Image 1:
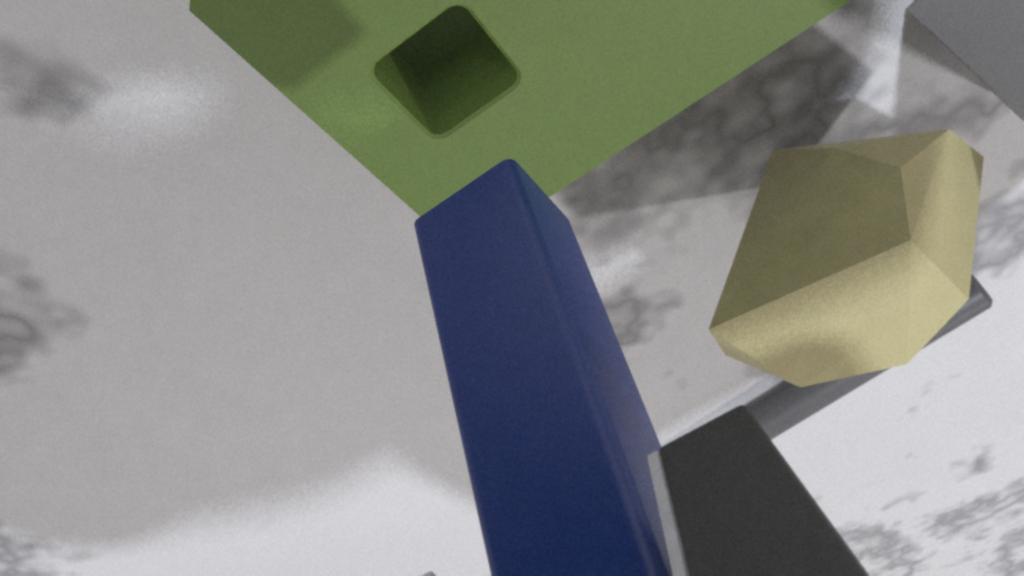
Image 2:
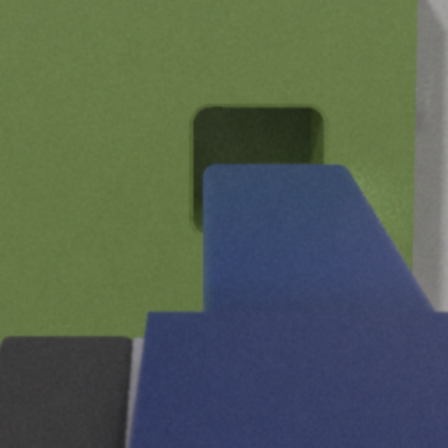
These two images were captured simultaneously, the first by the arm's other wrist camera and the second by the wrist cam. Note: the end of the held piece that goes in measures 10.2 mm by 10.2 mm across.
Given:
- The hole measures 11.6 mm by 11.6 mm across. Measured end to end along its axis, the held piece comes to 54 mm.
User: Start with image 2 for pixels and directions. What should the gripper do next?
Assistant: It's lined up and straight, so push it straight in.
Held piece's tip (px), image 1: (493, 221)
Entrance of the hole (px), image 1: (447, 75)
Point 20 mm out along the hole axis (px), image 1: (486, 199)
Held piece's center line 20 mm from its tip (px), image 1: (552, 411)
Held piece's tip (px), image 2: (276, 236)
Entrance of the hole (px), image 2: (258, 172)
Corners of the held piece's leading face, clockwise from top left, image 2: (202, 163), (350, 163), (349, 307), (202, 307)
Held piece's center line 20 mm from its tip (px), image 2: (300, 333)
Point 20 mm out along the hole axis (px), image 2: (272, 229)
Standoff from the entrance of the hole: 0.023 m
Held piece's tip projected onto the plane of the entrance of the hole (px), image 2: (259, 170)
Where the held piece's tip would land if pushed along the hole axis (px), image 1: (448, 77)
